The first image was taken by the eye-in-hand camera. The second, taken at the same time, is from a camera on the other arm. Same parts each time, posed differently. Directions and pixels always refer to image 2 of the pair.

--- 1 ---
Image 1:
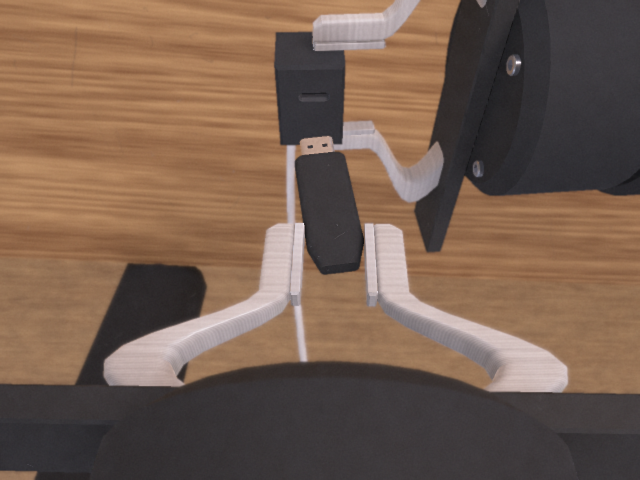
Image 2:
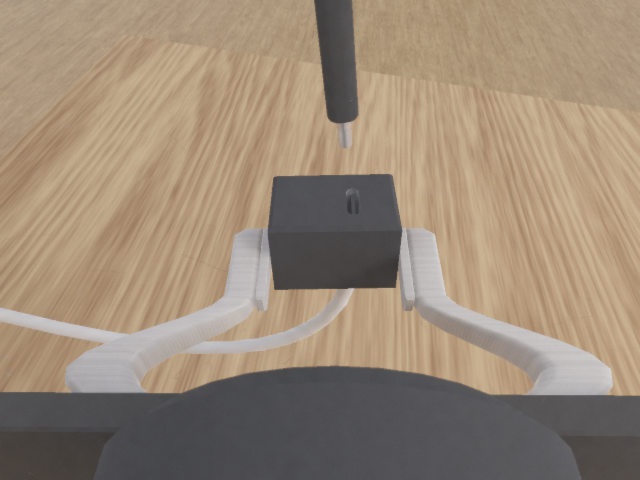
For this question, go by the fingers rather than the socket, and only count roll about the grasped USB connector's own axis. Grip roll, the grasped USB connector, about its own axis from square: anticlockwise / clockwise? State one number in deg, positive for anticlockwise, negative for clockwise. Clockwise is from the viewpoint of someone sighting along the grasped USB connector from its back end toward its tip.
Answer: 0

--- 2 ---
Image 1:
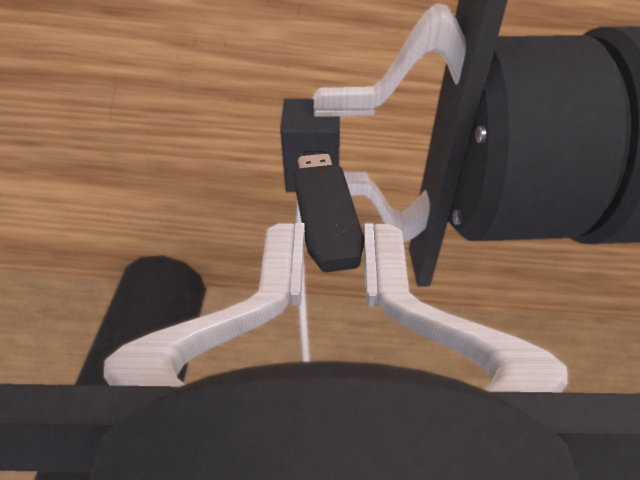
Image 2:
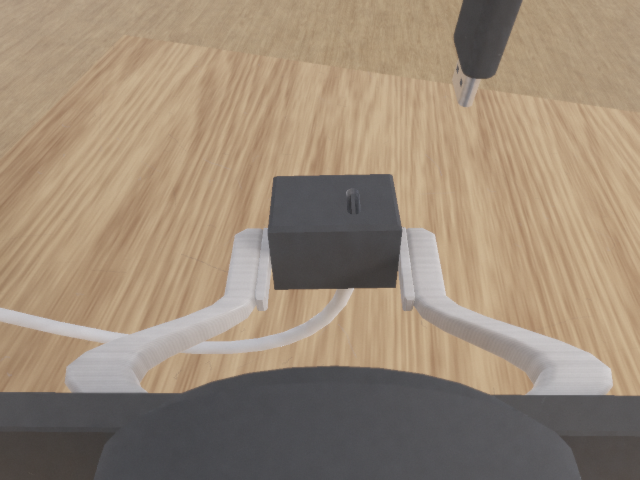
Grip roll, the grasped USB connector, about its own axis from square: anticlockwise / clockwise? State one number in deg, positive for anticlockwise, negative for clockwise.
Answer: 0

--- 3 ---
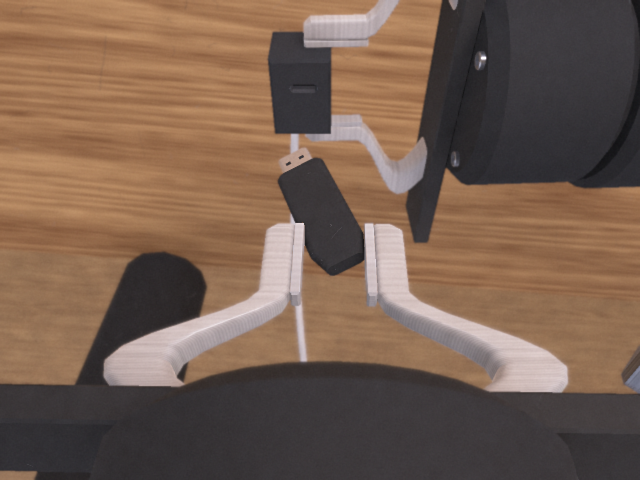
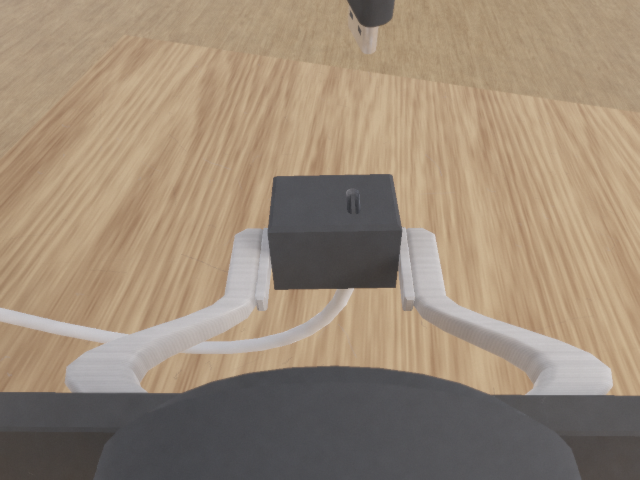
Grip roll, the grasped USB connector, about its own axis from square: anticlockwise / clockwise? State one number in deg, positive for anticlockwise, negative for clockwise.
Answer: 19

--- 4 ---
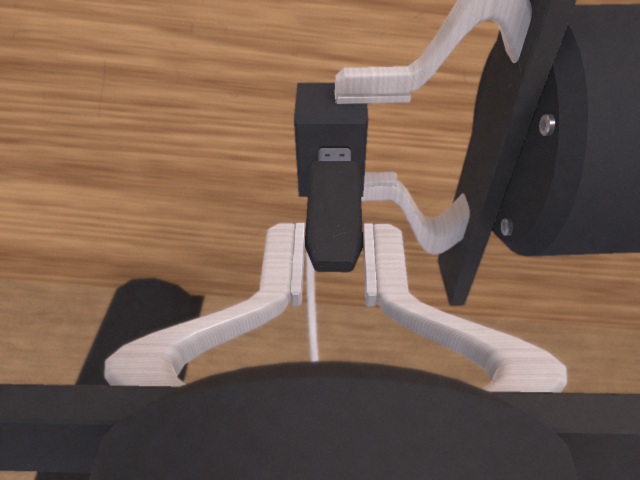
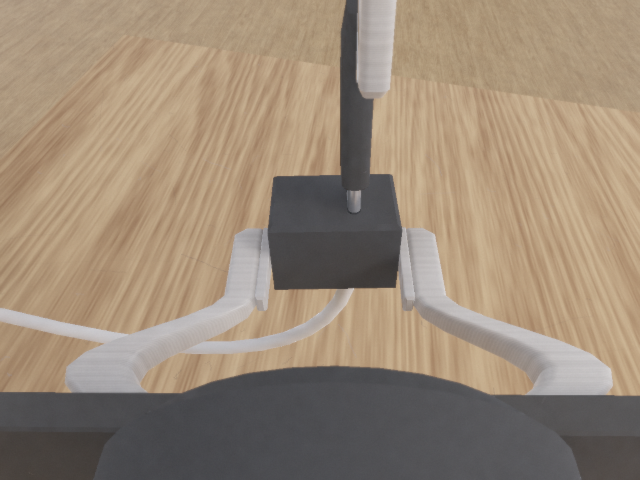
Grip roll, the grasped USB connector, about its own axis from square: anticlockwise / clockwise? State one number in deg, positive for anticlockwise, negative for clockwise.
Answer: 0

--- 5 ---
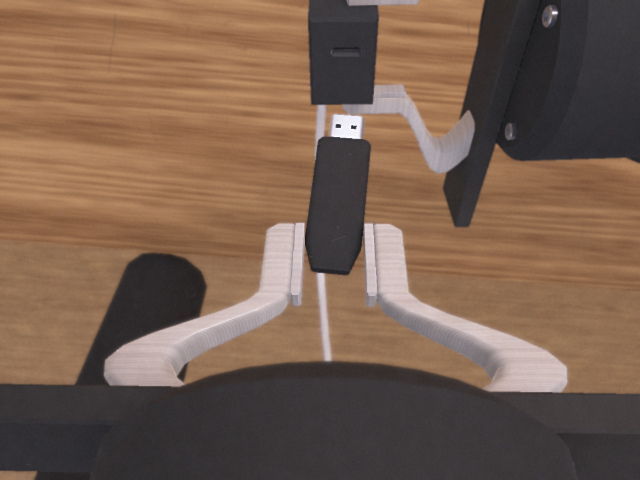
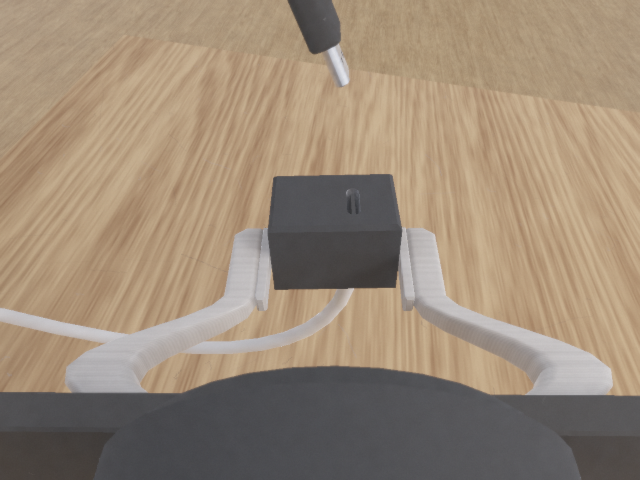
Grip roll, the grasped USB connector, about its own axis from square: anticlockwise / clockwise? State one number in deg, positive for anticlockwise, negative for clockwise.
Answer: 1

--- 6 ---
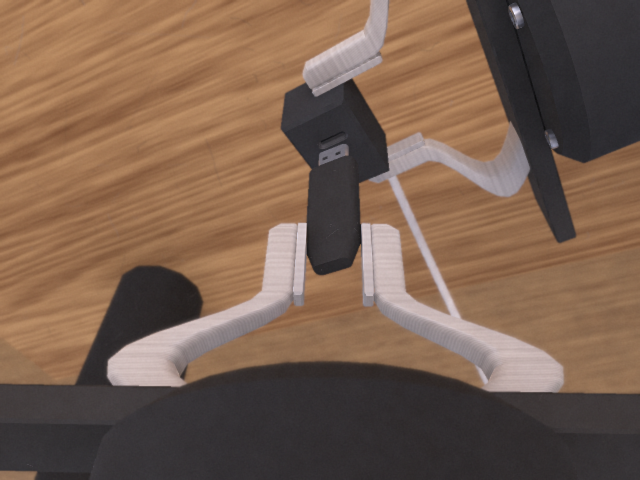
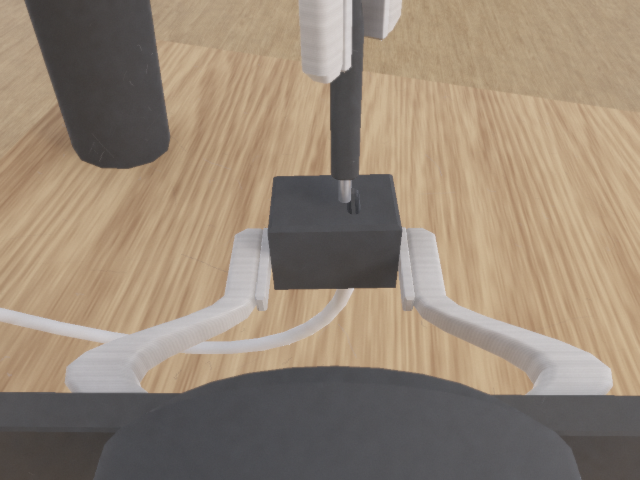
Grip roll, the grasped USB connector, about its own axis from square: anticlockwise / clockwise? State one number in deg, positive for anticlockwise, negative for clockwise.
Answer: 26
